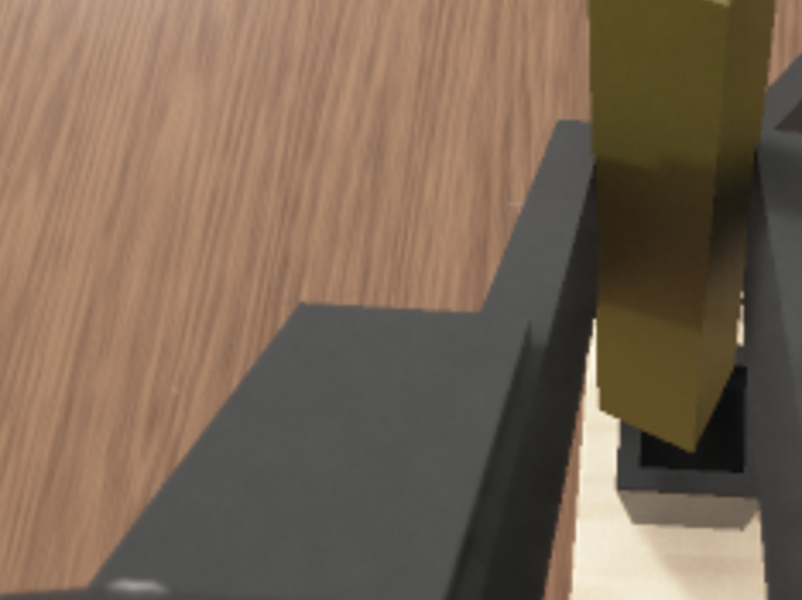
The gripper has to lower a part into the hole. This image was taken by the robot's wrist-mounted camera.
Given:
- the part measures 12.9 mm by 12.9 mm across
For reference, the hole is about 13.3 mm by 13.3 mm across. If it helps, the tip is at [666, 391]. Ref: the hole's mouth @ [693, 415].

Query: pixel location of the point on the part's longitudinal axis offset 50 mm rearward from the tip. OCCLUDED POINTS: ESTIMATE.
[679, 134]
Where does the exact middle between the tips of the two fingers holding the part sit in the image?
[674, 214]
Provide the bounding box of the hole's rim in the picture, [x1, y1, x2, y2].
[639, 360, 746, 473]
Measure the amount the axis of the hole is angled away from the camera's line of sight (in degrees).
8 degrees
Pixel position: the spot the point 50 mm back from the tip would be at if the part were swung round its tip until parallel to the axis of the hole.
[661, 306]
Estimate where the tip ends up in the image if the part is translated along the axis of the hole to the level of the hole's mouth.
[666, 396]
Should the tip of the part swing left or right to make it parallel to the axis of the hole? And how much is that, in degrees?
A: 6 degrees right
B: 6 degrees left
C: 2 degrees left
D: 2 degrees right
D
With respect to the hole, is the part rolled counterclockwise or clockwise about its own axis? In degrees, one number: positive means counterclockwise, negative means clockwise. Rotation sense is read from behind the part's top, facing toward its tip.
-22
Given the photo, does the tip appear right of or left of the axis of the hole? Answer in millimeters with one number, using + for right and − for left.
-3.4
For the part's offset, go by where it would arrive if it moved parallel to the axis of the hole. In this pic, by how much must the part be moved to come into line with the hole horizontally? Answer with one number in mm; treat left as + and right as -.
-3.4 mm
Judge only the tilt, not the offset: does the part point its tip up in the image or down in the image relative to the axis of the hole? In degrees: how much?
Down, 21 degrees
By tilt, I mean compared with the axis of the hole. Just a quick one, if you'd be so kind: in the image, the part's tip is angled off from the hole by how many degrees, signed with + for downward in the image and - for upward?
+21°
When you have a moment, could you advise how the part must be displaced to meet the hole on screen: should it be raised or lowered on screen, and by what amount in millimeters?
Lowered, 2.4 mm
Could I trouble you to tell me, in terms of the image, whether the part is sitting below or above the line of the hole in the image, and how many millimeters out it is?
Above, 2.4 mm
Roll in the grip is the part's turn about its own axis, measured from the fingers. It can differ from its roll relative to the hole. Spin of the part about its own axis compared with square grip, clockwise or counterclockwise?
Clockwise
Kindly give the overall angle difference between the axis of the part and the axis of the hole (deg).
21 degrees
